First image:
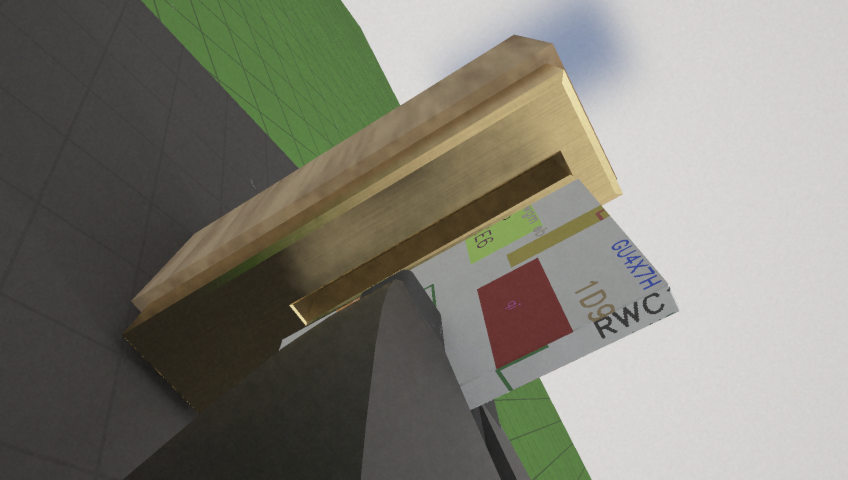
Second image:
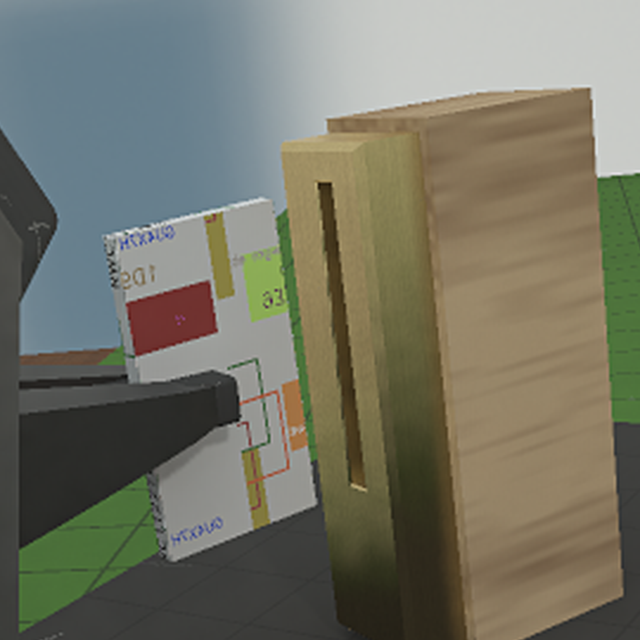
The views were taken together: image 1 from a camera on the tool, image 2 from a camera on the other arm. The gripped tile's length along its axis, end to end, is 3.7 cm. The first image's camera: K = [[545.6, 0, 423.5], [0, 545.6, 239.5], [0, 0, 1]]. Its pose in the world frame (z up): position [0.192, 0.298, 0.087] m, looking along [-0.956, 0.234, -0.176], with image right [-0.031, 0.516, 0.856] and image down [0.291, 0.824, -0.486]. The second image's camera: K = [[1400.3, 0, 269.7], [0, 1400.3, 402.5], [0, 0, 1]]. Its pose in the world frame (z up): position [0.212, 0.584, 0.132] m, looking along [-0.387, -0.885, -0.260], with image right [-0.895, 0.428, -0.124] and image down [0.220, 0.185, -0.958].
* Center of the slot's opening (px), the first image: [425, 243]
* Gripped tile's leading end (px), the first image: [427, 272]
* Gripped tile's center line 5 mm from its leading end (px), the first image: [428, 285]
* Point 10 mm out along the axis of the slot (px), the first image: [427, 263]
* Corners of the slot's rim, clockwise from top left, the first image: [292, 305], [559, 153], [570, 175], [306, 323]
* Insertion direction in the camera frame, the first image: [-0.03, -0.39, 0.92]
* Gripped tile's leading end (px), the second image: [289, 355]
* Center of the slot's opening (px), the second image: [341, 339]
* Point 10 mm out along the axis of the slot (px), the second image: [301, 349]
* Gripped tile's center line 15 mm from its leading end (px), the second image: [229, 374]
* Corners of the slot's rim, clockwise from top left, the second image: [315, 182], [330, 183], [365, 489], [350, 484]
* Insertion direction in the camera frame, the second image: [0.84, -0.24, 0.49]
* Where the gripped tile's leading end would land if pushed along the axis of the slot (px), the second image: [341, 340]
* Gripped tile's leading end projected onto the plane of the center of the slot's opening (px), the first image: [425, 244]
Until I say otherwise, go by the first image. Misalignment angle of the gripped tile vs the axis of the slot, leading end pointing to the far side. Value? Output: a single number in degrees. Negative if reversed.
-4
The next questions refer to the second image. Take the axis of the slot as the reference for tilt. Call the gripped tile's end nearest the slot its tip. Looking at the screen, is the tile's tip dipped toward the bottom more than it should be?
No
